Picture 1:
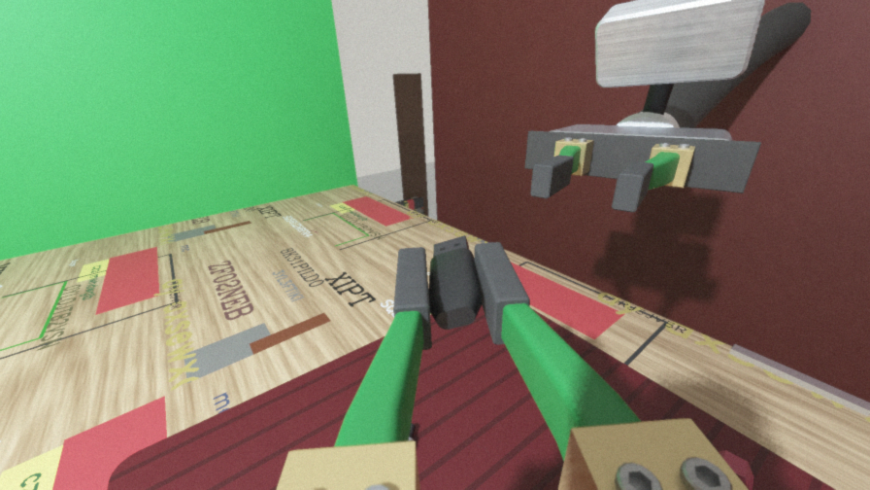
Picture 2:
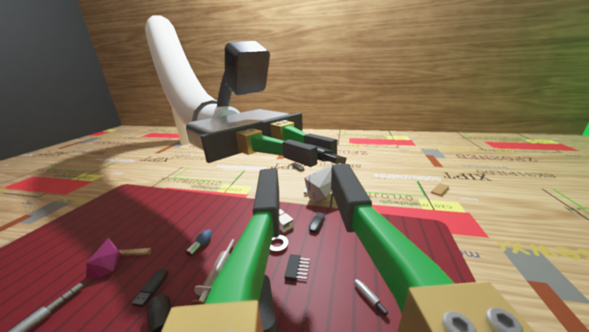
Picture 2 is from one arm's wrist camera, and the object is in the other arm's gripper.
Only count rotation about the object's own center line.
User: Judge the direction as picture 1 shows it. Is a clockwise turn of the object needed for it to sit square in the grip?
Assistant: Yes
